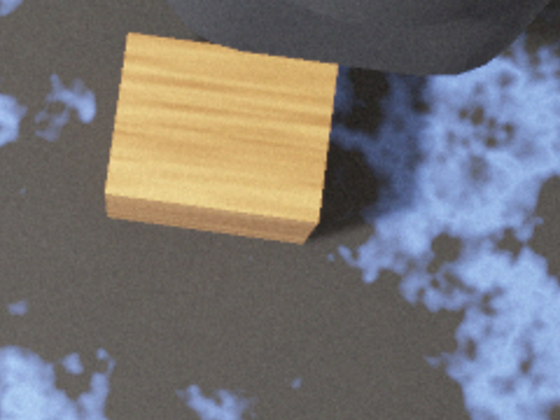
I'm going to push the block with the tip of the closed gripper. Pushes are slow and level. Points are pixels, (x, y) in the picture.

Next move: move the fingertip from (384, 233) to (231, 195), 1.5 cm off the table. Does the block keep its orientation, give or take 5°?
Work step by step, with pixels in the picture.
In the picture, it goes mostly left.
The center of mass is at (218, 142).
The push's line passes below the center of mass.
Pushing left, below the center of mass, turns it clockwise.
Answer: No.
